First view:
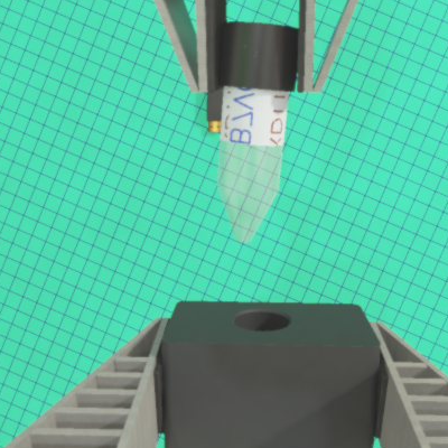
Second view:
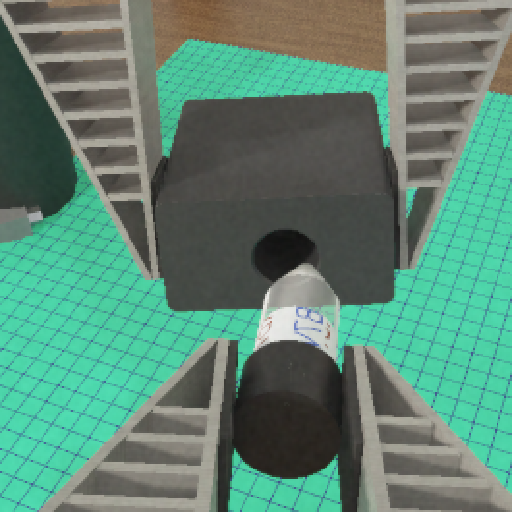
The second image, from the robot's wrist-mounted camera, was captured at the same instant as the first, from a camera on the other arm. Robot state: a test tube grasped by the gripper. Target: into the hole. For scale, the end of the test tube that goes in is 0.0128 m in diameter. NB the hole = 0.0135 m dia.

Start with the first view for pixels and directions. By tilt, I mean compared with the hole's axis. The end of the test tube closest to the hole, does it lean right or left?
It leans left.
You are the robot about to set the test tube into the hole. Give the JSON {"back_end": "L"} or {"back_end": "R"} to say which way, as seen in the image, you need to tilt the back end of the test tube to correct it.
{"back_end": "L"}
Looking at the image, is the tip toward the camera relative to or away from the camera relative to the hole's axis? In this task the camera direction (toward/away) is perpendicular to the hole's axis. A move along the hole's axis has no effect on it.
toward
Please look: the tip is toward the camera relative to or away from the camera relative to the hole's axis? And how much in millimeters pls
toward, 12.3 mm
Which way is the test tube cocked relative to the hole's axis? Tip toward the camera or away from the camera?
away
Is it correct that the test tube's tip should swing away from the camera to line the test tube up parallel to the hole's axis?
no
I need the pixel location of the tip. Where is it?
(243, 240)
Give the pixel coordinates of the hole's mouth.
(261, 319)
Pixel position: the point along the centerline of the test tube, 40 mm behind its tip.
(260, 42)
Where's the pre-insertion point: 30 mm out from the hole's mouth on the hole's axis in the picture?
(264, 197)
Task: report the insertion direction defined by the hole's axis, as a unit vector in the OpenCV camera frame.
[-0.01, 0.98, 0.21]
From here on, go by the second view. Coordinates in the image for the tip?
(306, 271)
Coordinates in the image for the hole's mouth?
(286, 258)
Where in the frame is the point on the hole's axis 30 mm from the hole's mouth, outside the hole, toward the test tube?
(284, 353)
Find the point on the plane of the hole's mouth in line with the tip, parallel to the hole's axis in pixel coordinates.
(305, 206)
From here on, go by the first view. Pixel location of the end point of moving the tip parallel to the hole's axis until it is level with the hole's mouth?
(242, 339)
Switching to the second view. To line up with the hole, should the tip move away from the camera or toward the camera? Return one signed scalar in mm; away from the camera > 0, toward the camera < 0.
+12.5
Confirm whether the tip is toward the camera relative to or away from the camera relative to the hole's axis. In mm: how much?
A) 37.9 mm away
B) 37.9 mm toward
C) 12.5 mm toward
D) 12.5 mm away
C
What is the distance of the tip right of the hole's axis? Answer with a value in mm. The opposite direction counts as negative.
+3.9
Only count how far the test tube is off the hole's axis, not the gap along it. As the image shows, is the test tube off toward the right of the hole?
Yes
